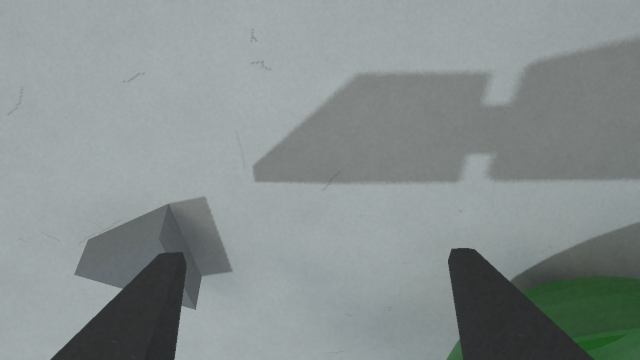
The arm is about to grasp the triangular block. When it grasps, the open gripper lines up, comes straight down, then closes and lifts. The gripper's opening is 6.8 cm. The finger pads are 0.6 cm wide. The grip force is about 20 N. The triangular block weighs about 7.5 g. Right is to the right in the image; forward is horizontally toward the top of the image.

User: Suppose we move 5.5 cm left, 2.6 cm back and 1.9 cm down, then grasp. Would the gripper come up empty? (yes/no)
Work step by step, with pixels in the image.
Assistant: Open fingertips: (40, 256) and (252, 253)
Their height above the table: 0.5 cm
Way in: clear.
The fingers overlap it by 0.9 cm from their tips.
Width at the pads: 3.1 cm
Once gripped, the pads press on it head-on.
Weight: about 7.5 g
Center of mass: (149, 258), 0.5 cm horizontally from the middle of where it's gripped
The pads can hold that.
Answer: no
